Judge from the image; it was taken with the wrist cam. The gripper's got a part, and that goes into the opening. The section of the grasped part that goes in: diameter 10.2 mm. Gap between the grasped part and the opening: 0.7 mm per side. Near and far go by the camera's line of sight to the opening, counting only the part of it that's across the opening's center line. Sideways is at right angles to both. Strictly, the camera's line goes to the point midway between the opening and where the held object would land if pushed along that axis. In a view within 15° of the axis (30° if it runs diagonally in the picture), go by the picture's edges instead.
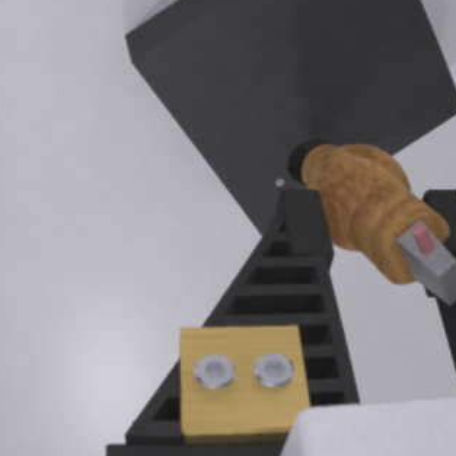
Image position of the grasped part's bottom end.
(321, 165)
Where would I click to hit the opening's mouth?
(312, 161)
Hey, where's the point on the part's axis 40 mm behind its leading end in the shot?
(439, 270)
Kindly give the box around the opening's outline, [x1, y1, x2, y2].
[287, 138, 336, 183]
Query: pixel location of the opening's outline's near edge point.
(300, 143)
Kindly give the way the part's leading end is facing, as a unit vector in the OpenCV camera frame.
[-0.31, -0.46, 0.83]
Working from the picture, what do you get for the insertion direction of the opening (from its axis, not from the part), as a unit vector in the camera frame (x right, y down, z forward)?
[-0.13, -0.54, 0.83]
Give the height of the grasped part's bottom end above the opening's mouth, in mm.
6.0 mm
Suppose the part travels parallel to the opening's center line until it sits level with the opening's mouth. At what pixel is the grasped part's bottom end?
(312, 151)
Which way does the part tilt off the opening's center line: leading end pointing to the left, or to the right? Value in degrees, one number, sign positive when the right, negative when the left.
-11
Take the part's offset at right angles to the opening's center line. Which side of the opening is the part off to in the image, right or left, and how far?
Right, 1.3 mm
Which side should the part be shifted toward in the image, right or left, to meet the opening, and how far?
Left, 1.3 mm
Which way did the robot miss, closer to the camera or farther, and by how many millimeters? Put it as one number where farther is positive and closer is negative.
-2.4 mm
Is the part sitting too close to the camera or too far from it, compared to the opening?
Too close
